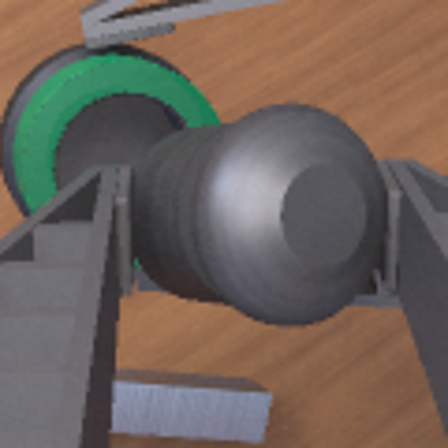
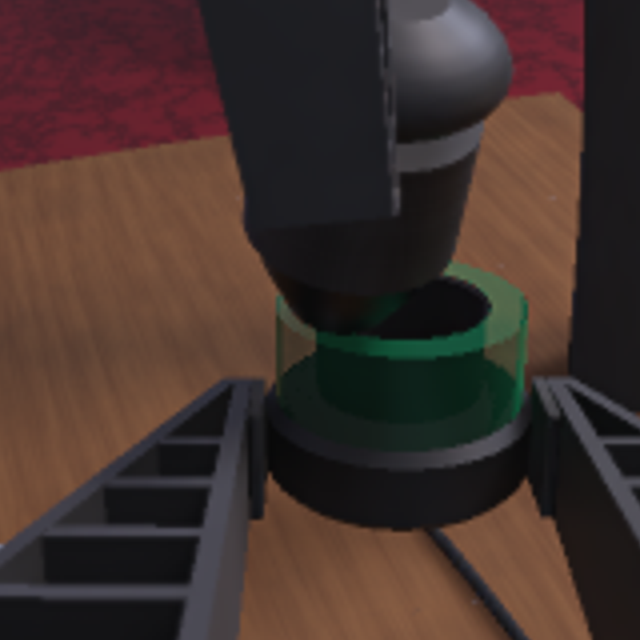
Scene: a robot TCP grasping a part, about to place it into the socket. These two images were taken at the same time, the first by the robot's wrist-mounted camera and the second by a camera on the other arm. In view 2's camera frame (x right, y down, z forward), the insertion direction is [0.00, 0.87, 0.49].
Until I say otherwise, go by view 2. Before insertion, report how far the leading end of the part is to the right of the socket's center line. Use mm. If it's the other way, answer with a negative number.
-8.1

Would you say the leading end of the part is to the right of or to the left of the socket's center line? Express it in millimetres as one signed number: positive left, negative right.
8.1

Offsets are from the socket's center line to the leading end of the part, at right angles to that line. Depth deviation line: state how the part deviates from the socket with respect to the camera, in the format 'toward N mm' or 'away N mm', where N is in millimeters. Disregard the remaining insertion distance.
toward 4.8 mm

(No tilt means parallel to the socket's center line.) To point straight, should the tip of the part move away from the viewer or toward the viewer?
toward

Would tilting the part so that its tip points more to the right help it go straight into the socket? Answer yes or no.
yes

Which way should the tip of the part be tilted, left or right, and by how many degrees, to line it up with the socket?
Right, 8 degrees
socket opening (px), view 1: (126, 166)
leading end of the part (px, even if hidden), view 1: (168, 213)
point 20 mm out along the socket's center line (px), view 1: (154, 189)
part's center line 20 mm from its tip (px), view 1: (233, 214)
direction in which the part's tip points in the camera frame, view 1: [-0.44, -0.01, 0.90]
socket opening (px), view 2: (402, 302)
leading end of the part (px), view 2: (337, 301)
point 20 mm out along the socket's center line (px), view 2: (405, 151)
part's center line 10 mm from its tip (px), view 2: (348, 237)
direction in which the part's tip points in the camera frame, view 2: [-0.12, 0.70, 0.71]
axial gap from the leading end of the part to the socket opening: 2.0 mm
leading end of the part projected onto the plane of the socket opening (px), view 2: (337, 316)
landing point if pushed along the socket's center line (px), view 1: (165, 211)
